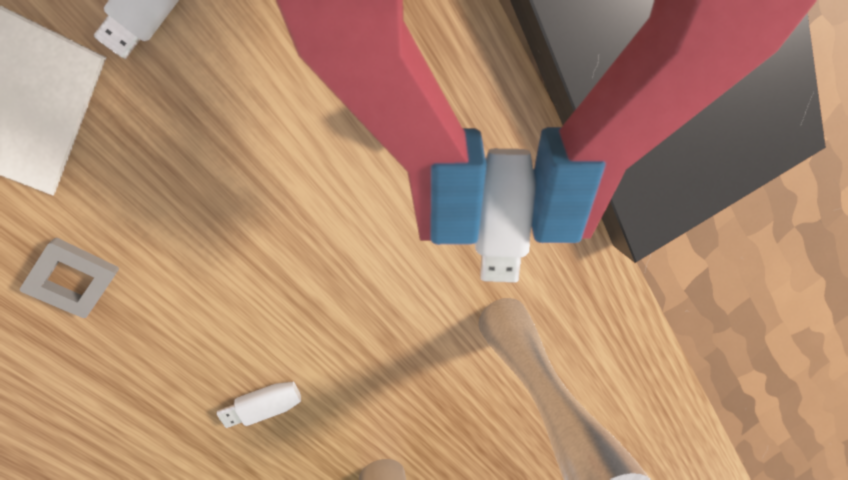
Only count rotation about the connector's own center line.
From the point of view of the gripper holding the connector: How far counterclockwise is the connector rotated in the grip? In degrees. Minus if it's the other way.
-4.9
